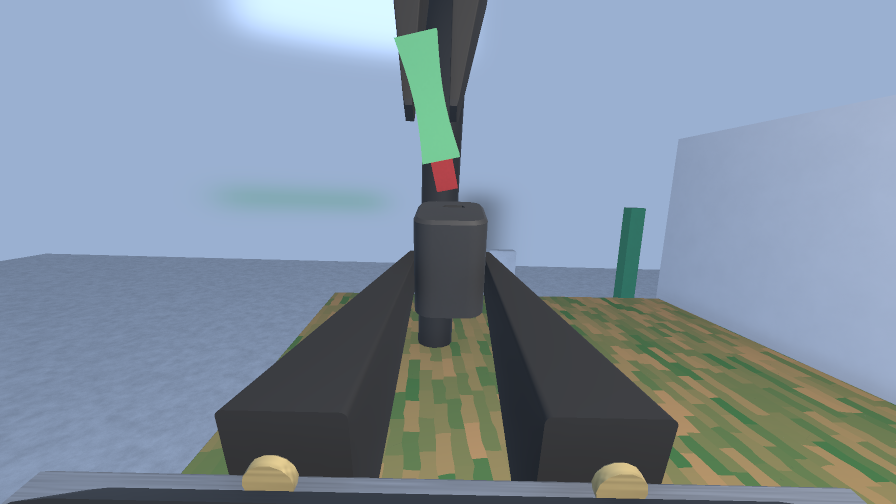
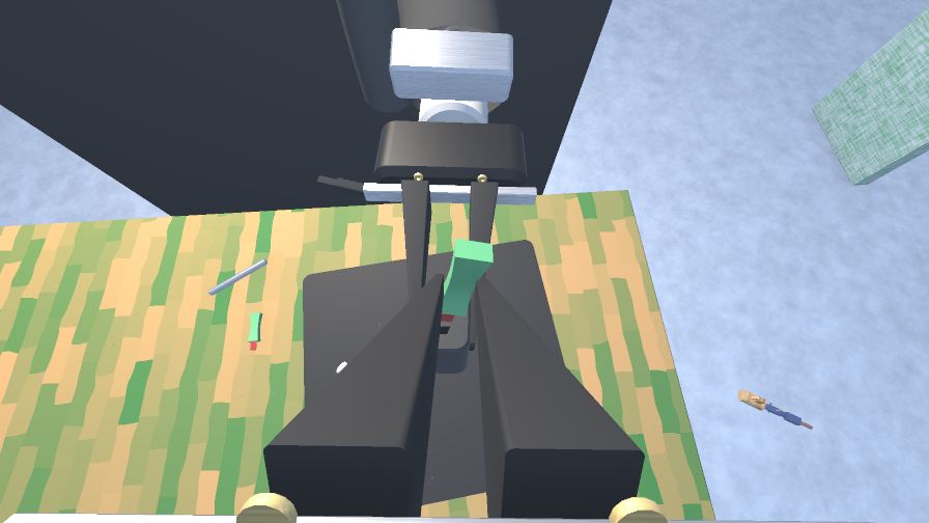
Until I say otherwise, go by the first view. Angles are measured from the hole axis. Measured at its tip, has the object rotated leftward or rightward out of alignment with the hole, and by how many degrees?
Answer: Rightward, 12°

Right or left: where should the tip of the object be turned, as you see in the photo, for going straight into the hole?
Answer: left

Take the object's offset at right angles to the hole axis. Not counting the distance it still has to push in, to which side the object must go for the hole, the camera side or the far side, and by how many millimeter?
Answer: To the far side, 2.3 mm.

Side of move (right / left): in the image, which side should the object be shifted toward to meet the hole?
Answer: Right

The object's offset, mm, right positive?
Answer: -2.1 mm

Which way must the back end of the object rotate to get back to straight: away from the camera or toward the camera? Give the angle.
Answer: Away from the camera, 5°

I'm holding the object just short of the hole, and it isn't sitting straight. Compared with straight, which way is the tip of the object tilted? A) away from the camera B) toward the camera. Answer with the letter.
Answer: A

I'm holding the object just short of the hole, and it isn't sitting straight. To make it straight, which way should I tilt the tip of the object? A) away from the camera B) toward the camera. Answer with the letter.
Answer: B
